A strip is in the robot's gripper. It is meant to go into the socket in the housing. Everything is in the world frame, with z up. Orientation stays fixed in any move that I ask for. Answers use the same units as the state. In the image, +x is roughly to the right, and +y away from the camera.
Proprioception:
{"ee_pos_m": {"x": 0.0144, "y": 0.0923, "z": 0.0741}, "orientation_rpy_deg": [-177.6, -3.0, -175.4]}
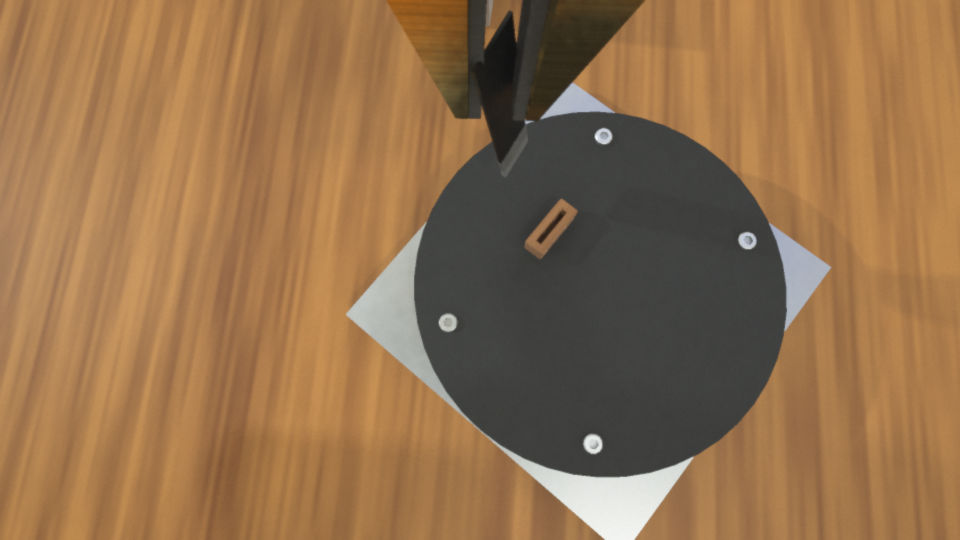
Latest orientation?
[-177.6, -3.0, -175.4]
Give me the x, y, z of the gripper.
{"x": 0.0144, "y": 0.0923, "z": 0.0741}
